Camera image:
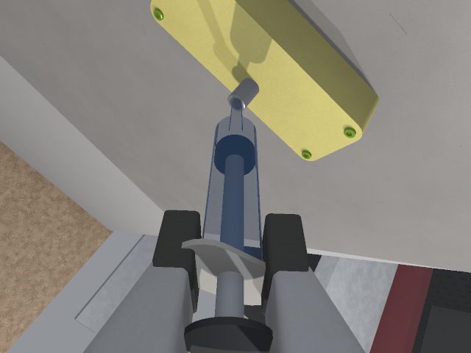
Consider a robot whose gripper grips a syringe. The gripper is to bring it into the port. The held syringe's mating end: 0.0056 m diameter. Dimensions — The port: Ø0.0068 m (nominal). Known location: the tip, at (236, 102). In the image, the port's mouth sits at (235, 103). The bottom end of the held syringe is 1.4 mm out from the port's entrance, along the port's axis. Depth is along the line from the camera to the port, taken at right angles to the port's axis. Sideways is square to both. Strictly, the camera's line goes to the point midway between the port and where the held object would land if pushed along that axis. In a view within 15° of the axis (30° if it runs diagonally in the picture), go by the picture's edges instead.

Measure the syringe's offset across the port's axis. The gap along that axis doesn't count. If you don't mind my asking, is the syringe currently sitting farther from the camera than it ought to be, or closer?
closer
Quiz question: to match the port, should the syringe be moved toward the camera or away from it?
Away from it
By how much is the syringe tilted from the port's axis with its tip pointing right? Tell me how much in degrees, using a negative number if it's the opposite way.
-18
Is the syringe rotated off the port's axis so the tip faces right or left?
left
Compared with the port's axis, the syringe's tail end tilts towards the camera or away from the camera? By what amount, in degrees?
29° towards
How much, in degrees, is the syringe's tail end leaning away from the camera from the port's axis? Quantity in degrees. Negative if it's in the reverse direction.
-29
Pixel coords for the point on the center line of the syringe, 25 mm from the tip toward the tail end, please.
(235, 134)
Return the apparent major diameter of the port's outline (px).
15
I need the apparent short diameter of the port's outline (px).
9
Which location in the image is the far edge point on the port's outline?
(232, 107)
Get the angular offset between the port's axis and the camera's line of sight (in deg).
52
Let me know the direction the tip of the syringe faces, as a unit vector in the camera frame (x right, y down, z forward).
[0.02, -0.67, 0.75]
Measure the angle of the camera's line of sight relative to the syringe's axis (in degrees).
29
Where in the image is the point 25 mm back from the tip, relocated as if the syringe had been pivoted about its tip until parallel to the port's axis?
(205, 139)
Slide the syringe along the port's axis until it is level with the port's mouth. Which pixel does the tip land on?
(238, 100)
